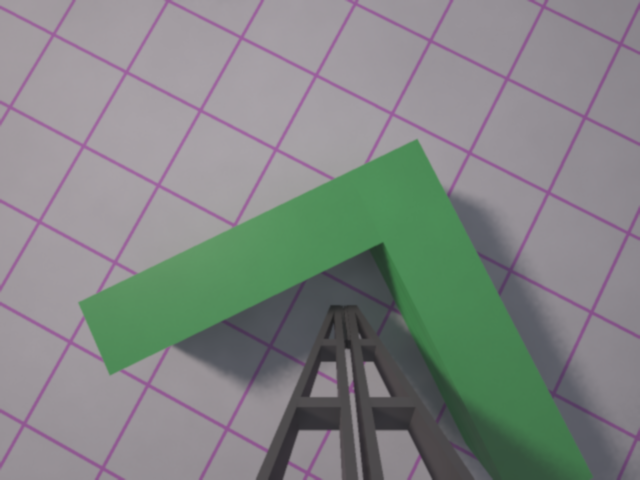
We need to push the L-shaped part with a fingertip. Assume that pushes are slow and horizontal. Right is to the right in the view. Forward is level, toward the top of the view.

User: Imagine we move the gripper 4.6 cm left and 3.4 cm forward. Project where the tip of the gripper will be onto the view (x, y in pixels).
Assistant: (240, 233)

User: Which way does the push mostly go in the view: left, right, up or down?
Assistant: left

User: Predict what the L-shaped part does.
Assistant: It slides, and turns clockwise by about 10° (seen from above).
